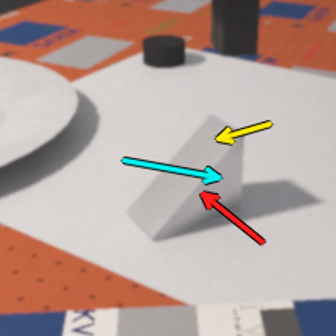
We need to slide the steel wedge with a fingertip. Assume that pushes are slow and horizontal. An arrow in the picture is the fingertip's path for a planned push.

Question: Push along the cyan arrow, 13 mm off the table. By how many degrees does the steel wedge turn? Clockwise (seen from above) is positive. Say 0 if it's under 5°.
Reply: 25
